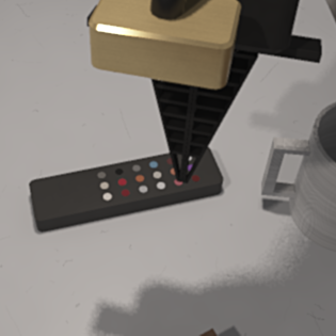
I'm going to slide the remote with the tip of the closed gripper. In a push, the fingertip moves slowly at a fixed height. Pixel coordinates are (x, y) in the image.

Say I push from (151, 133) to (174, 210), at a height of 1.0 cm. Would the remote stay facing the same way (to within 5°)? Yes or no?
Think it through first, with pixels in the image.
In the image, it goes mostly down.
The center of mass is at (126, 187).
The push's line passes right of the center of mass.
Pushing down, right of the center of mass, turns it clockwise.
Answer: No
